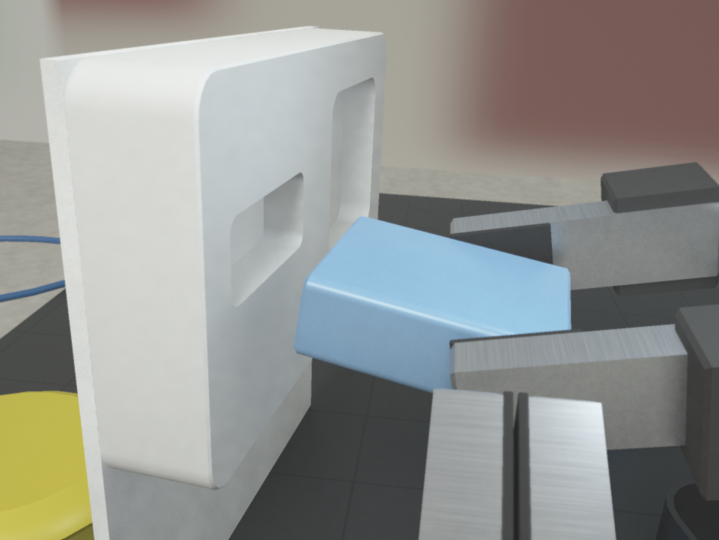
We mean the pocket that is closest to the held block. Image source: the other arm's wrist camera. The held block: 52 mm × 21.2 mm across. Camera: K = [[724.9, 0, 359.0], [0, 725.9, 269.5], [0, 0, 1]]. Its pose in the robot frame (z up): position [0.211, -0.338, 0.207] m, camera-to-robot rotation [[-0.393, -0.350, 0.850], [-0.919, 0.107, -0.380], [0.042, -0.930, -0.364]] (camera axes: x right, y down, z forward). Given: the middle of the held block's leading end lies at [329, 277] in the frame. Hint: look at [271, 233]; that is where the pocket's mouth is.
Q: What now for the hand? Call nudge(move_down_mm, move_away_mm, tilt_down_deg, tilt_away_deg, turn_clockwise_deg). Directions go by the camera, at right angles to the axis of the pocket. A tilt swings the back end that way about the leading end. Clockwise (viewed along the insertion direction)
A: nudge(-9.7, 3.2, -7, -3, 1)
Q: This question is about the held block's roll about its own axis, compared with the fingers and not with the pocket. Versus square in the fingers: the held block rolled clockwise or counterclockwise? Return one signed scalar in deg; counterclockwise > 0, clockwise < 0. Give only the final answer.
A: -4
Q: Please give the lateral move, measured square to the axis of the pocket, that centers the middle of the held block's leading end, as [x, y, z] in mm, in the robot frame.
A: [5.1, -4.0, 7.9]
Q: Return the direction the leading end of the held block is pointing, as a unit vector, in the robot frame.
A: [0.61, 0.78, 0.14]
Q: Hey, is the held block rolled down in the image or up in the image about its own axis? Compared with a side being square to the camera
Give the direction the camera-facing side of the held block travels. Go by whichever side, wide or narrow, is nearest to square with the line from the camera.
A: Down
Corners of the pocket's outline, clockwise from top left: [229, 219], [304, 169], [302, 244], [231, 312]
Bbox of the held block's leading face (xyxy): [292, 216, 359, 351]
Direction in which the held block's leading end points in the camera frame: [-0.95, -0.26, 0.17]
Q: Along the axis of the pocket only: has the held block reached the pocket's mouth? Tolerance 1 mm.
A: No
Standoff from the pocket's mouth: 18.8 mm
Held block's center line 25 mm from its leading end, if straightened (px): [421, 290]
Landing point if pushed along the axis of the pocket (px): [263, 268]
